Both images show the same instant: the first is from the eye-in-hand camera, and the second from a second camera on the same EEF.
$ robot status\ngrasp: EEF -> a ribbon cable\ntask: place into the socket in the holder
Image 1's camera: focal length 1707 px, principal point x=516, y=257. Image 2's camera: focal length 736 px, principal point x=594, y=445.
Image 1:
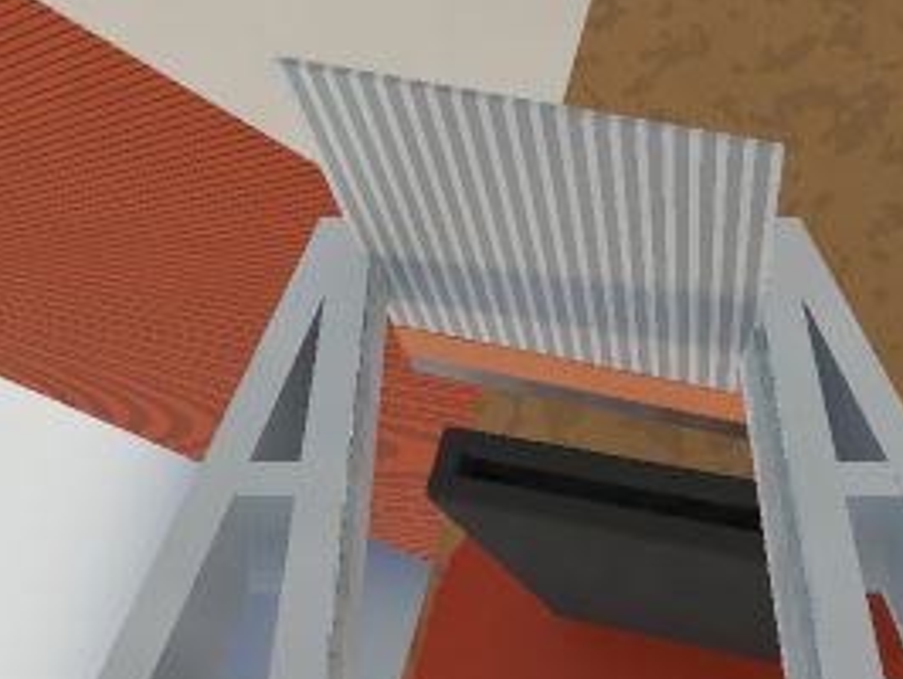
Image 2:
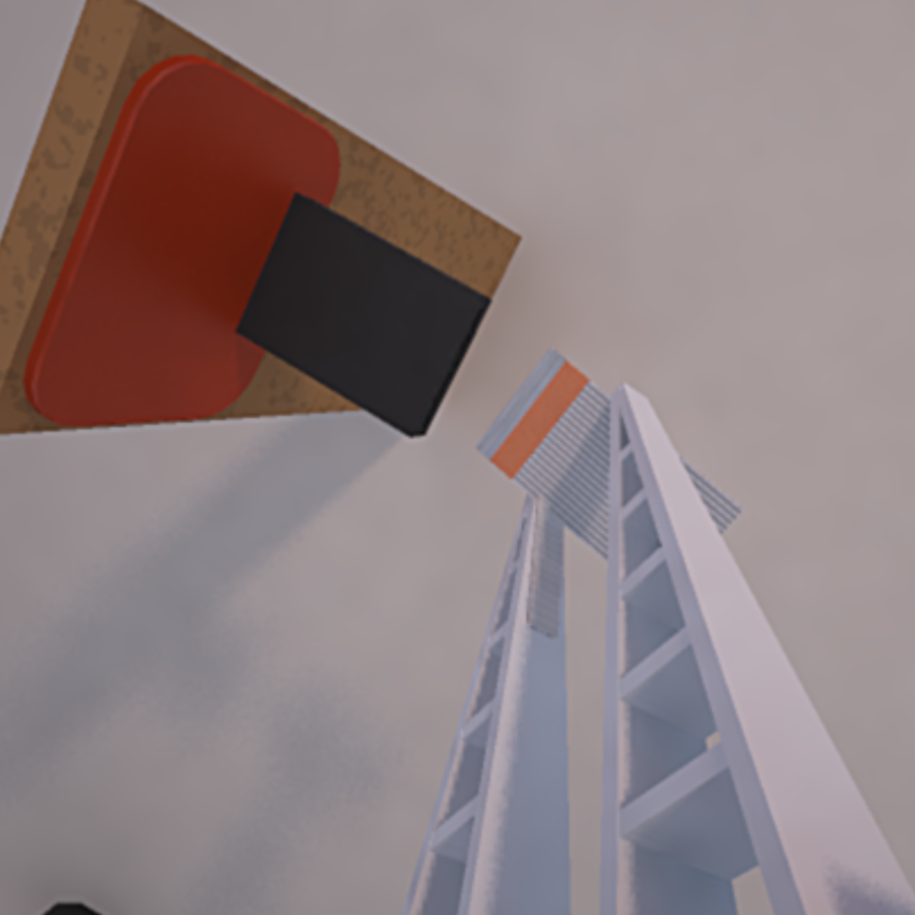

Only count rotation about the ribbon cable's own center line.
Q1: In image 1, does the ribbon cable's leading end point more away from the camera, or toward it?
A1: away
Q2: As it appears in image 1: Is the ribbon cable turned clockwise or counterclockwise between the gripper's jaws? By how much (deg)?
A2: clockwise, 14 degrees
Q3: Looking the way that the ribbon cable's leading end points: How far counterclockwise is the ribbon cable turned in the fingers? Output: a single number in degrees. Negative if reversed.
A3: -14
